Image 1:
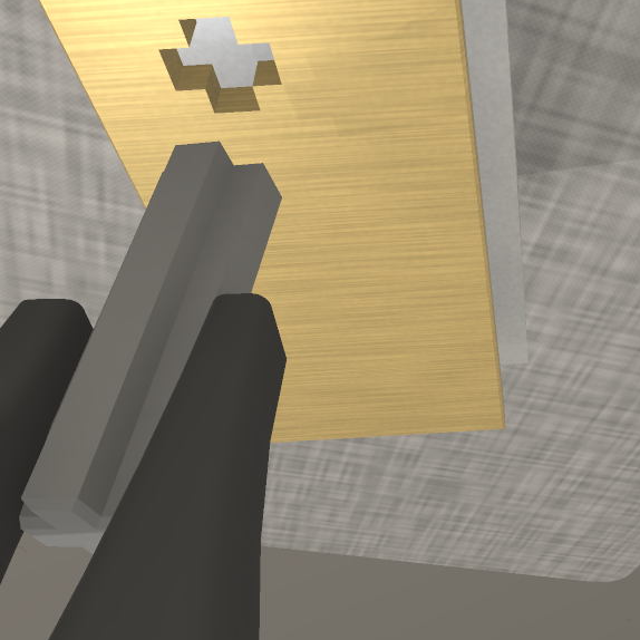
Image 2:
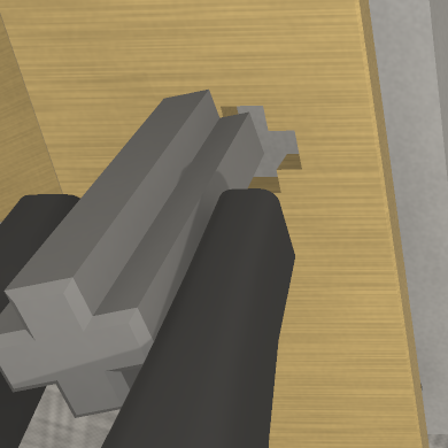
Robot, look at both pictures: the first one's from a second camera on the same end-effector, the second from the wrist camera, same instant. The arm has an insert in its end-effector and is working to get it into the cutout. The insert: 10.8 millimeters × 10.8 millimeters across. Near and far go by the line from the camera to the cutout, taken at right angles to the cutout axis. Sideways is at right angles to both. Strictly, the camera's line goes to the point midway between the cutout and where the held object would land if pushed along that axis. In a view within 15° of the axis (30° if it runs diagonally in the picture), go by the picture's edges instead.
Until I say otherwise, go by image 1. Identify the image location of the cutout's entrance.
[221, 67]
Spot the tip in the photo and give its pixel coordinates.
[224, 179]
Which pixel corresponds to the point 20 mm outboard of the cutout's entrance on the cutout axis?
[186, 203]
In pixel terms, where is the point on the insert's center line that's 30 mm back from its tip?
[126, 439]
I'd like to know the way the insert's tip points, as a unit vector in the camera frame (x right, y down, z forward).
[0.08, -0.82, 0.56]
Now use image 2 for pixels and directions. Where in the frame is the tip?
[207, 140]
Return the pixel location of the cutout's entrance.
[251, 150]
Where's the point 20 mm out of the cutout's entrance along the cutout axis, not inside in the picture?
[186, 237]
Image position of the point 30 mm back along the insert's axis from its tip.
[112, 289]
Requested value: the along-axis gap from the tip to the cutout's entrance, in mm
10.3 mm
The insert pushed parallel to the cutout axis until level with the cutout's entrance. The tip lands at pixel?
[240, 103]
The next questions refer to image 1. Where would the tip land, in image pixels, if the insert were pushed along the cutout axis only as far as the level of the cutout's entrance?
[239, 114]
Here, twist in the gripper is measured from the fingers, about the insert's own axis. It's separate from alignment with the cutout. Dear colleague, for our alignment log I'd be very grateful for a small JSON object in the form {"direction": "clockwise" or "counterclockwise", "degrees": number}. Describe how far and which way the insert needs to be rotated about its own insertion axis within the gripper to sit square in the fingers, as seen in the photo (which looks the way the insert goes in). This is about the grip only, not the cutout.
{"direction": "clockwise", "degrees": 8}
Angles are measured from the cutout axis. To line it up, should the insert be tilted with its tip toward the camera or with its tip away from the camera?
Tilt it 5° with its tip away from the camera.
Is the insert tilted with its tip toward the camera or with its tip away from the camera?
It's tilted 5° with its tip toward the camera.
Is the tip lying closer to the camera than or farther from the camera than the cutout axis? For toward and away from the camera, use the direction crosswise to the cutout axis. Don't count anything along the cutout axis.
farther
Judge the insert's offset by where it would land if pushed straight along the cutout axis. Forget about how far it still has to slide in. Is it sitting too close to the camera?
No
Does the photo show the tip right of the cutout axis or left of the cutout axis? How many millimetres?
right, 2.8 mm
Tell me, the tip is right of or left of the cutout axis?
right
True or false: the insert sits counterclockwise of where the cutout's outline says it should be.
True.
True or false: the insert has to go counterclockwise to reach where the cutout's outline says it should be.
False.
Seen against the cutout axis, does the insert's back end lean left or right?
left
